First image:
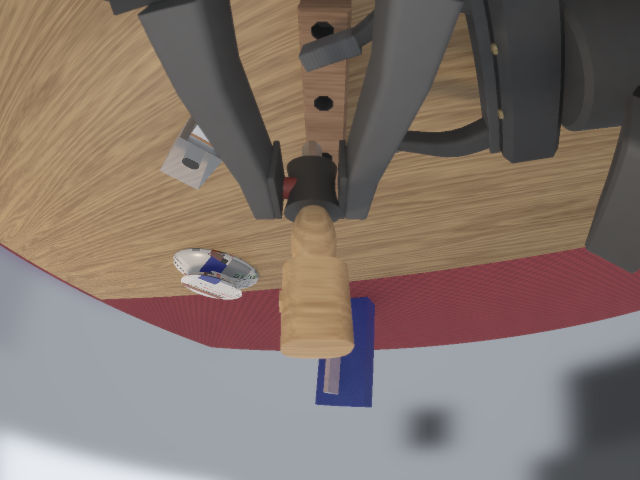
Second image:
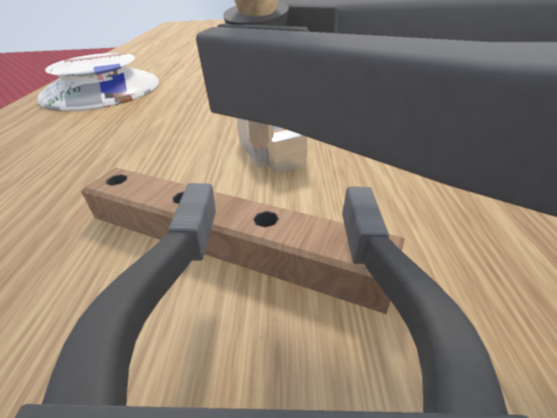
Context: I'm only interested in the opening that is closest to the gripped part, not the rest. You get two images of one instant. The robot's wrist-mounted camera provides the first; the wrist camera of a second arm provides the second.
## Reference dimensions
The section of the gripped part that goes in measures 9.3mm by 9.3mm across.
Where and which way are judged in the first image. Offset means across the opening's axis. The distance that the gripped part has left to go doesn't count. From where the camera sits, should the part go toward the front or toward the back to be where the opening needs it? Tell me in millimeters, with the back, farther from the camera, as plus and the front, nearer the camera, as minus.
-2 mm
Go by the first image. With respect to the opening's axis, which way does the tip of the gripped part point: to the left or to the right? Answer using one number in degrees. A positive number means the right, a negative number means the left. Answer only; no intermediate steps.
-5
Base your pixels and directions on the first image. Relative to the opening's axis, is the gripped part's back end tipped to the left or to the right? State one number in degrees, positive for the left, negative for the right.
-5
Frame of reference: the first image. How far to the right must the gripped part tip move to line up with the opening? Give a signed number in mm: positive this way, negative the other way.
+3
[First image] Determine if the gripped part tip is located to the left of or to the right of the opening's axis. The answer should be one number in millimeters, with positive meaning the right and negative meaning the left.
-3
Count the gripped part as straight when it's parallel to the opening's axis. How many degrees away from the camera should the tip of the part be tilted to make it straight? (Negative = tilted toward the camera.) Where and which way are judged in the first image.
-7°
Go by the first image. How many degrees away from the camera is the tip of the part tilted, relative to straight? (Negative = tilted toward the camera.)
7°
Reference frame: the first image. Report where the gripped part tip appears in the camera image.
[311, 144]
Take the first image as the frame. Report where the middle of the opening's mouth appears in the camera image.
[323, 103]
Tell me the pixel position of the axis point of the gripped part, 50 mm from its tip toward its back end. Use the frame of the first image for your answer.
[313, 223]
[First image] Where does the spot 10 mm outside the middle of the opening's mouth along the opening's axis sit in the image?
[322, 114]
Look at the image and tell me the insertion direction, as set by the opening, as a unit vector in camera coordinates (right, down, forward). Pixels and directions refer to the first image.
[0.08, -0.86, 0.50]
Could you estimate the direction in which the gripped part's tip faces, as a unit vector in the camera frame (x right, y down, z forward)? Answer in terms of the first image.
[-0.03, -0.80, 0.59]
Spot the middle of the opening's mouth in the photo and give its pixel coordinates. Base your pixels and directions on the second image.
[266, 218]
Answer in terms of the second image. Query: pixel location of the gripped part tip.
[261, 144]
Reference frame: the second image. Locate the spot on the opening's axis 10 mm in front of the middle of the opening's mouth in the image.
[264, 200]
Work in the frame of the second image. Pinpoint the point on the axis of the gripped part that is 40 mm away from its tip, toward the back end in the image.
[257, 29]
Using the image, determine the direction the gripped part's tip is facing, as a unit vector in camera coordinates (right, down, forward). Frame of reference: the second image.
[-0.01, 0.69, 0.72]
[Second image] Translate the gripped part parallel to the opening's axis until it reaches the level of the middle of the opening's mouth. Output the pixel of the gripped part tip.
[266, 213]
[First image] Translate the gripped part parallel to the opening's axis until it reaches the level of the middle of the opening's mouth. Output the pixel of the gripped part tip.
[317, 105]
